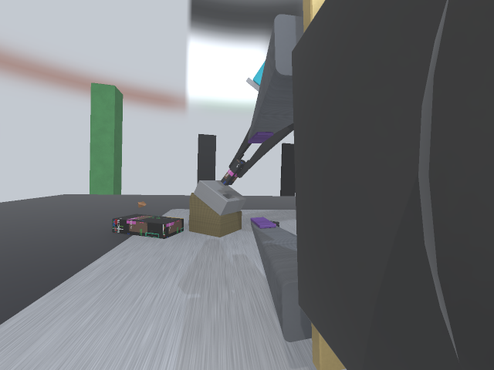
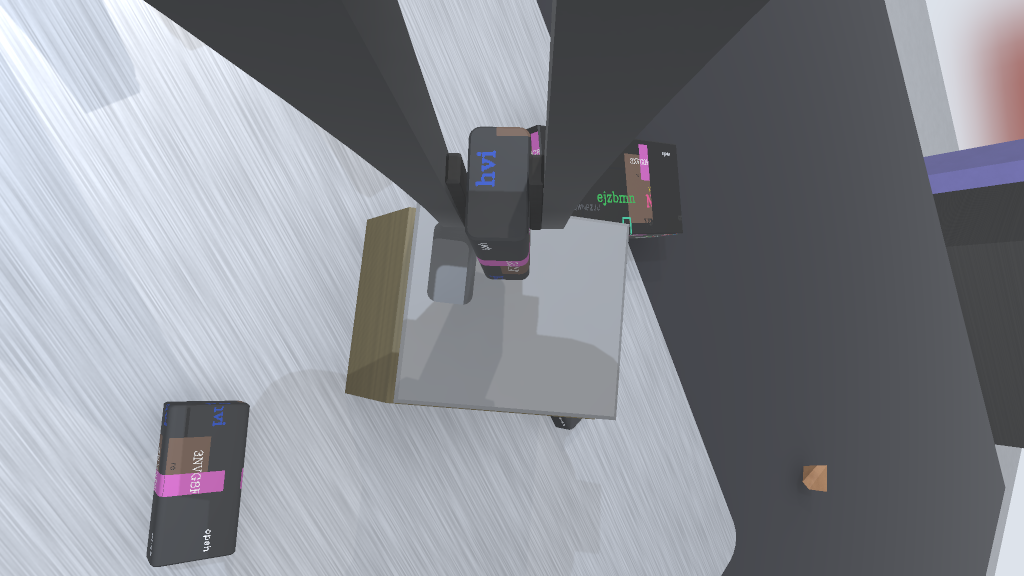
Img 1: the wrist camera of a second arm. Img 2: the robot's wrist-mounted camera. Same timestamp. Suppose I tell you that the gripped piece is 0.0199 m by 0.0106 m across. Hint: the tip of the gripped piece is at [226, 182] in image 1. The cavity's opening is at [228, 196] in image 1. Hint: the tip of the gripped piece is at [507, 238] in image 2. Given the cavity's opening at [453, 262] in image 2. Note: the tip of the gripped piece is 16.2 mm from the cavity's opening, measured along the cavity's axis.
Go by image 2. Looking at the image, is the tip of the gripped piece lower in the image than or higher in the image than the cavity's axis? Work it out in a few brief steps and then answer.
Tip at [507, 238], cavity at [453, 262]
Gap along the axis ≈ 16.2 mm
Pushed straight in, it lands at [496, 250]
Its miss has a component of 13.9 px up in the image
Scale that way ≈ 3.79 px/mm
Offset = 13.9 / 3.79 = 3.7 mm
=> higher

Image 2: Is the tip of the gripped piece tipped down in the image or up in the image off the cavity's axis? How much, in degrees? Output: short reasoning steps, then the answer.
Tip at [507, 238]
30 mm back along its center line: [501, 199]
If it were straight, that would be at [537, 206]
The difference has a component of 6.2 px up in the image
At about 5.3 px/mm, that's 6.2 / 5.3 = 1.2 mm
Its tail end leans asin(1.2 / 30) = 2° that way, so its tip points down in the image
=> down, 2°

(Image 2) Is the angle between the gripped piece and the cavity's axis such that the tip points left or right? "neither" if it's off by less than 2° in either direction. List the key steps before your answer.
Tip at [507, 238]
30 mm back along its center line: [501, 199]
If it were straight, that would be at [537, 206]
The difference has a component of 35.1 px left
At about 5.32 px/mm, that's 35.1 / 5.32 = 6.6 mm
Its tail end leans asin(6.6 / 30) = 13° that way, so its tip points right
=> right

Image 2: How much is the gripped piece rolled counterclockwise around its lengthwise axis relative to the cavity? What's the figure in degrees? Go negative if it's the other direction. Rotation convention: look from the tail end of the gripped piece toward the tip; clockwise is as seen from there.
4
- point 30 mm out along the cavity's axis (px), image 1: [237, 178]
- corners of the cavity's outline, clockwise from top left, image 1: [221, 194], [230, 193], [235, 197], [227, 198]
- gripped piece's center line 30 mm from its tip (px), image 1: [238, 167]
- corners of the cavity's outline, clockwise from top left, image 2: [435, 220], [479, 226], [471, 305], [426, 300]
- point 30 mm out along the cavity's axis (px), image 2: [466, 240]
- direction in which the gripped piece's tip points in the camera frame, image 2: [0.03, 0.15, 0.99]
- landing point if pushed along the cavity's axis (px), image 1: [221, 192]

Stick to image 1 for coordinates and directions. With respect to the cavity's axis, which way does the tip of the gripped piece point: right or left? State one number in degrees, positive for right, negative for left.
-11

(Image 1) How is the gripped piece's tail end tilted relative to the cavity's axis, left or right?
right
